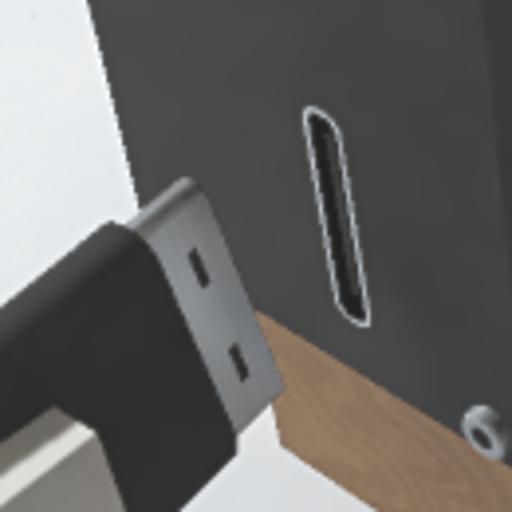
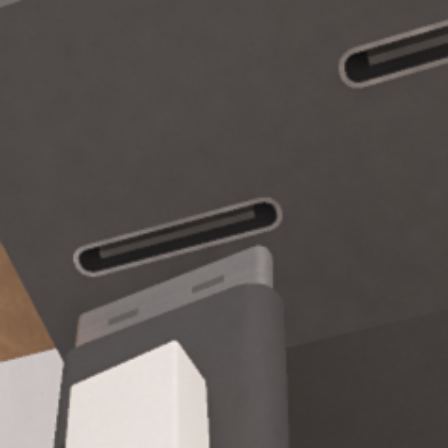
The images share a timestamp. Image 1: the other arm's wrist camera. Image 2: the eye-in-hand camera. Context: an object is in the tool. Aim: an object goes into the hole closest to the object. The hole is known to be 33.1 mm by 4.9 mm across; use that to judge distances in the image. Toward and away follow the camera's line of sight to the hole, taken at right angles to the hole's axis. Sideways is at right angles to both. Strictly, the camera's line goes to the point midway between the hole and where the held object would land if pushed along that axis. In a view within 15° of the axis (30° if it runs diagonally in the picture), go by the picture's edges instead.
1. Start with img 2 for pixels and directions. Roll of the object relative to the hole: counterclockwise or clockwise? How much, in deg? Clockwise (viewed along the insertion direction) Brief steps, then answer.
Across its leading end, its midline runs from (82, 324) to (269, 251)
Matched to the hole, that would run from (73, 311) to (276, 266)
So it's rolled about 11° counterclockwise
Final answer: counterclockwise, 11°
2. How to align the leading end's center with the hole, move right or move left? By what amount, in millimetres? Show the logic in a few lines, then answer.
Leading end at (172, 289), hole at (176, 238)
Gap along the axis ≈ 15.3 mm
Pushed straight in, it lands at (172, 228)
Its miss has a component of 3.6 px left
Scale that way ≈ 6.25 px/mm
Offset = 3.6 / 6.25 = 0.6 mm
Final answer: right, 0.6 mm
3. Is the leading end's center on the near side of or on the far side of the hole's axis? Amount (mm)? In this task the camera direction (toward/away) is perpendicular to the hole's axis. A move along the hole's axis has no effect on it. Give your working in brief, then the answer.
Img 2: leading end at (172, 289), hole at (176, 238)
Img 1: leading end at (235, 286), hole at (338, 221)
Let g be the gap along the axis, d the offset away from img 2's camera, and s the offset to the right in img 2
s ≈ -0.6 mm
In img 2 it looks 7.7 mm out along the axis: 0.6 g + 0.8 d = 7.7
In img 1 it looks 14.1 mm out along the axis: 0.88 g - 0.2 d - 0.43 s = 14.1
Solving: g = 15.3 mm, d = -1.9 mm
Final answer: near side, 1.9 mm
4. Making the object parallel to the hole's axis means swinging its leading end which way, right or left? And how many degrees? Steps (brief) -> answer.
Leading end at (172, 289)
10 mm back along its center line: (170, 336)
If it were straight, that would be at (172, 333)
The difference has a component of 2.1 px left
At about 6.86 px/mm, that's 2.1 / 6.86 = 0.3 mm
Its back end leans asin(0.3 / 10) = 2° that way, so its leading end points right
Final answer: left, 2°
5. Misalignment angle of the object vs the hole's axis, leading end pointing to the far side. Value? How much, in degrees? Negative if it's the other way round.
-3
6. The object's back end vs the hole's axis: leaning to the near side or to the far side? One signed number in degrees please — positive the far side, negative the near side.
3
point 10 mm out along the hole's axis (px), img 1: (279, 267)
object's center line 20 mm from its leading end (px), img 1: (107, 401)
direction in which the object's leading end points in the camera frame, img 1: [0.60, -0.49, 0.64]
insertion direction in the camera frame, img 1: [0.64, -0.44, 0.63]
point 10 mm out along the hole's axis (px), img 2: (176, 277)
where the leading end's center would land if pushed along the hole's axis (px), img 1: (327, 215)
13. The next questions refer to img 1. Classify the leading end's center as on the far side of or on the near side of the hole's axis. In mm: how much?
far side, 1.3 mm
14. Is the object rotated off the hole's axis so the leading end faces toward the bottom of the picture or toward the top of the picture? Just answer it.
up
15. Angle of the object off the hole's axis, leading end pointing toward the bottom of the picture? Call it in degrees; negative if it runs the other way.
-4
